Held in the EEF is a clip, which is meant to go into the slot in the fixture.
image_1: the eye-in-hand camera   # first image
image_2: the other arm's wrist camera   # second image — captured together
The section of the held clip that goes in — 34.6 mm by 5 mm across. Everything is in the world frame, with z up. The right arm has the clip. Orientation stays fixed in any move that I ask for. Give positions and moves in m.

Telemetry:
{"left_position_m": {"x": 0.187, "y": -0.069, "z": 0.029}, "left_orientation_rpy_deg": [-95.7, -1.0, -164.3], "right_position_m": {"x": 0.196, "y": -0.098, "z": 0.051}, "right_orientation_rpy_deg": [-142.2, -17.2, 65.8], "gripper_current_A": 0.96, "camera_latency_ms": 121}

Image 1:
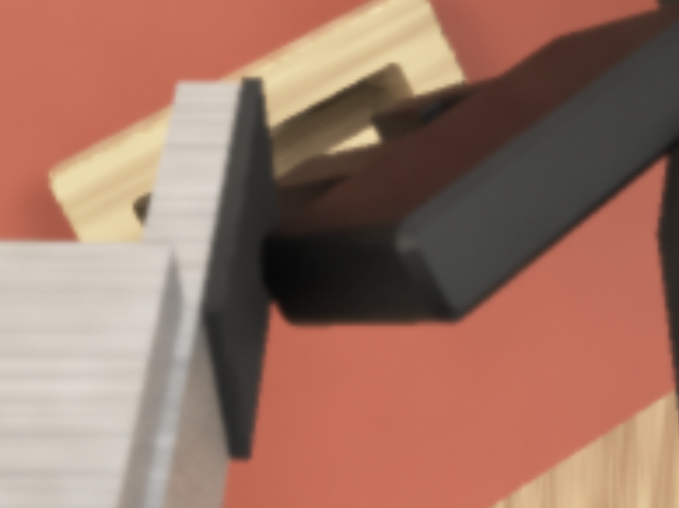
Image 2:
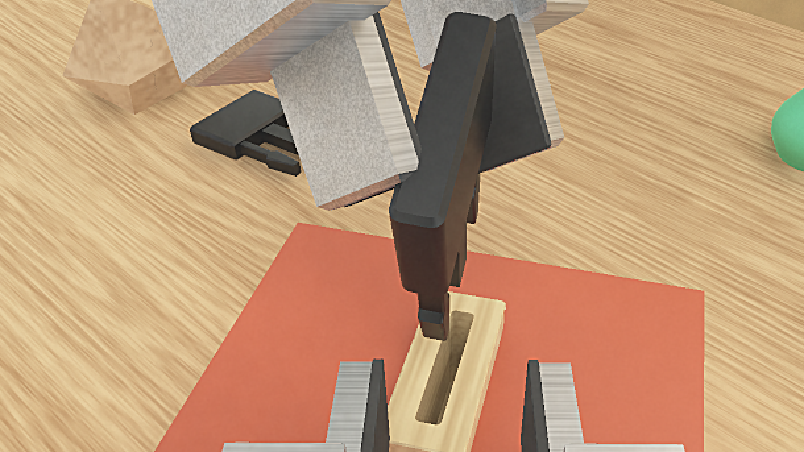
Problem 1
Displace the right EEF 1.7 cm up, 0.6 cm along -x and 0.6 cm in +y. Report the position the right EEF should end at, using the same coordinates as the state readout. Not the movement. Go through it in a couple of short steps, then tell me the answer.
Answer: Now at {"x": 0.196, "y": -0.098, "z": 0.051}
Move by {"x": -0.006, "y": 0.006, "z": 0.017}
x: 0.196 - 0.006 = 0.190
y: -0.098 + 0.006 = -0.092
z: 0.051 + 0.017 = 0.068
Answer: {"x": 0.190, "y": -0.092, "z": 0.068}
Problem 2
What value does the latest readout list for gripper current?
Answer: 0.96 A
